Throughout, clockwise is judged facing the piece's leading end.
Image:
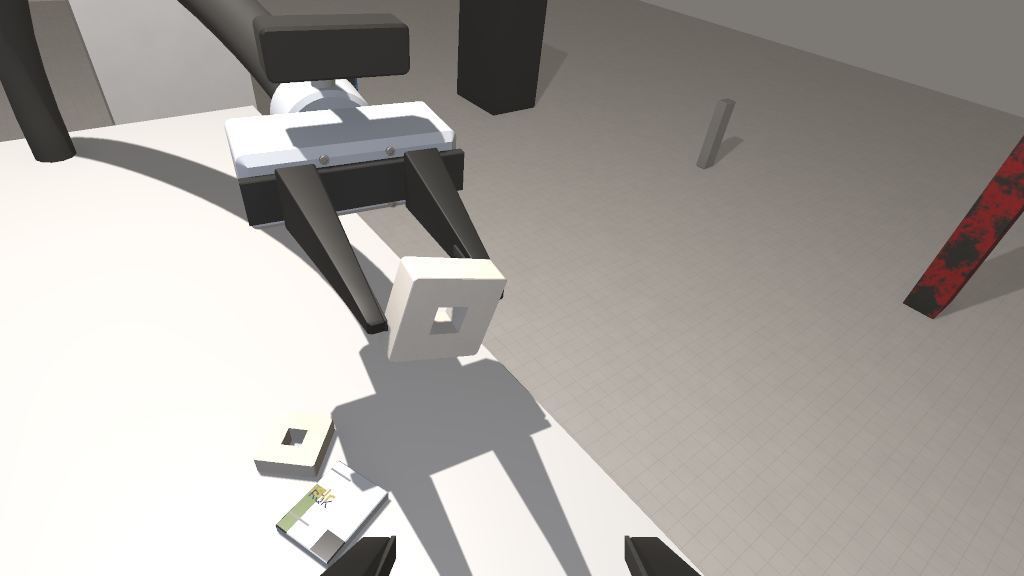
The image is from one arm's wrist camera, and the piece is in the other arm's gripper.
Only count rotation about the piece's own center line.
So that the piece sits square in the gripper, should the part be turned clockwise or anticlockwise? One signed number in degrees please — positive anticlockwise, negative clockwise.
16.7
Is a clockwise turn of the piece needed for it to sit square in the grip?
No
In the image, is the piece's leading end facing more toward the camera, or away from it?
Toward
